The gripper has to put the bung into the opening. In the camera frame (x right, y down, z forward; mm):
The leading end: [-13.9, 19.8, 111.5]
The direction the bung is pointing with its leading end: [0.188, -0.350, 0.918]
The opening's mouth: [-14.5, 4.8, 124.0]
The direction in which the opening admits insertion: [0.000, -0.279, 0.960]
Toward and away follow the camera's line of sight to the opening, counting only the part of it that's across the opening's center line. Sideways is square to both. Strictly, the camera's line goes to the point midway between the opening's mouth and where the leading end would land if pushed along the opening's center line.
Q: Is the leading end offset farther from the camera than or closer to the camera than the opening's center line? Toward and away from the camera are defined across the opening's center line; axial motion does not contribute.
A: Farther
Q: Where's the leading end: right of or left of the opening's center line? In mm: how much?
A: Right, 3.9 mm
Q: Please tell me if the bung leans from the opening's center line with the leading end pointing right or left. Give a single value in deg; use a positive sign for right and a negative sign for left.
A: 9
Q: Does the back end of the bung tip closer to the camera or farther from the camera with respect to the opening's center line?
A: Farther
